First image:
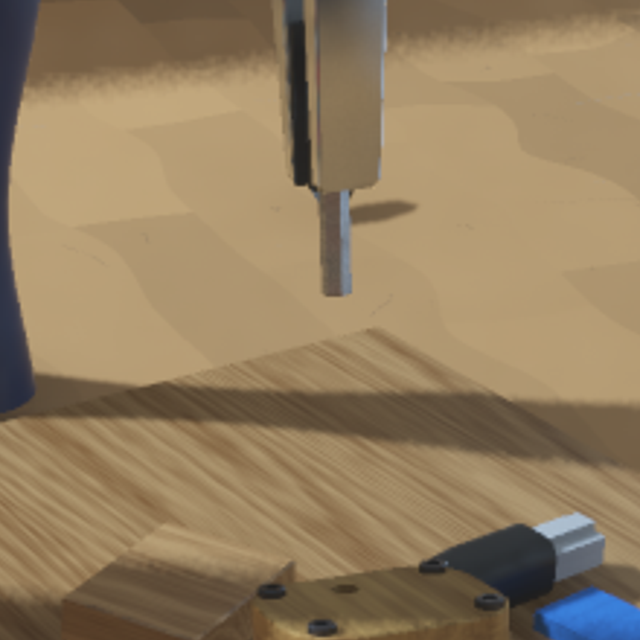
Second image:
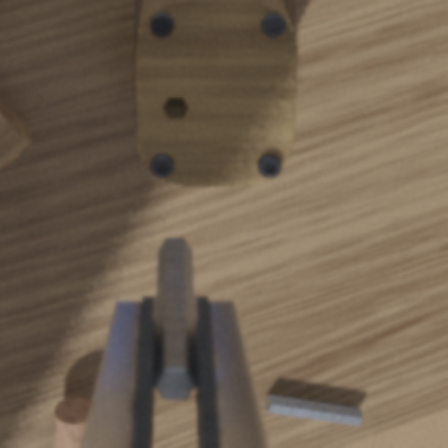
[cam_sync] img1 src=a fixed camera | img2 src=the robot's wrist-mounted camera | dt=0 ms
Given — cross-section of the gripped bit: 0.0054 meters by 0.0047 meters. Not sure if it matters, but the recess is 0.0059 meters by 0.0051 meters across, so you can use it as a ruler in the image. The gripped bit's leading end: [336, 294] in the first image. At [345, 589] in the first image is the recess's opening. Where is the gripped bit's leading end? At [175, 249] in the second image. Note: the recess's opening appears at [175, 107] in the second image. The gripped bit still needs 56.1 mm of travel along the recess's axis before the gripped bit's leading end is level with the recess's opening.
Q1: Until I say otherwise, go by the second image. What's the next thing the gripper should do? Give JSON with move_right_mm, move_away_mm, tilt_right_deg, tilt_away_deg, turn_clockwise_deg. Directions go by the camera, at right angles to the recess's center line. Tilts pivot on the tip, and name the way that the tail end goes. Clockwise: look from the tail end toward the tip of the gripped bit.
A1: {"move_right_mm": 0.0, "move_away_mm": -0.1, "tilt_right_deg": 0, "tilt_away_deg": 0, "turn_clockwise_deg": 0}
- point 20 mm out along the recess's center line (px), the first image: [342, 486]
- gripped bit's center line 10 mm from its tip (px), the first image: [335, 240]
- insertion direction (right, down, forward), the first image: [0.09, 0.96, 0.28]
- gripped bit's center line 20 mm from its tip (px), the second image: [175, 331]
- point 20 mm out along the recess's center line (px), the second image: [175, 147]
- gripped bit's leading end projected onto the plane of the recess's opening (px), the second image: [175, 108]
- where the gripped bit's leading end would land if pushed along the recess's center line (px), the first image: [345, 589]
